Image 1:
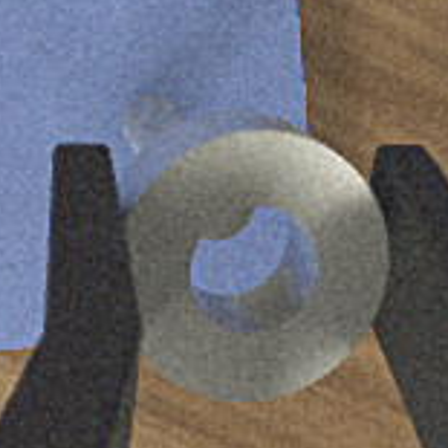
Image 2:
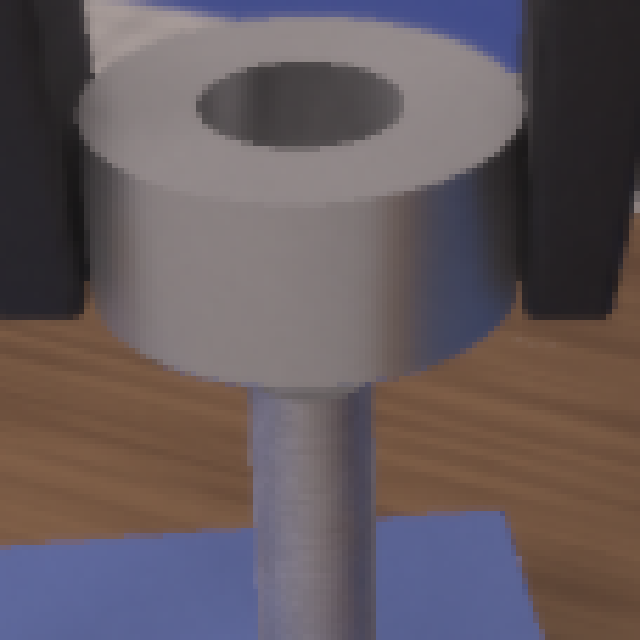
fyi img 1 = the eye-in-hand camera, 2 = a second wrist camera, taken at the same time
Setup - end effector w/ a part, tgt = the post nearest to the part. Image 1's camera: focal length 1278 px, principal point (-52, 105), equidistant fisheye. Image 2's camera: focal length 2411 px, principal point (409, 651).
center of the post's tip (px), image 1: (217, 203)
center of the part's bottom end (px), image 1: (229, 237)
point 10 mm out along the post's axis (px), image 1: (238, 229)
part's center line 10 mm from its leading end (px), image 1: (253, 268)
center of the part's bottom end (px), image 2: (306, 283)
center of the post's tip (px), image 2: (310, 368)
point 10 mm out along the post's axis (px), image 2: (305, 211)
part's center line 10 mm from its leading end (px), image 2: (301, 115)
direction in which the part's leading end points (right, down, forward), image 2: [0.00, 0.80, 0.60]
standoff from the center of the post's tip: 6.4 mm
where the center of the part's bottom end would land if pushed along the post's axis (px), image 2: (309, 383)
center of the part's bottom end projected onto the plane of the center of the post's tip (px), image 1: (216, 220)
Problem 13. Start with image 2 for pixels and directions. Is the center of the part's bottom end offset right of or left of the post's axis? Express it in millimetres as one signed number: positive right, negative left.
-0.1
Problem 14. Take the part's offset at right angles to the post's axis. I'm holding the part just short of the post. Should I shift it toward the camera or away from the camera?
I should shift it away from the camera.
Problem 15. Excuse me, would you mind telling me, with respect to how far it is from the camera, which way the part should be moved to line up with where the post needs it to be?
Farther from the camera
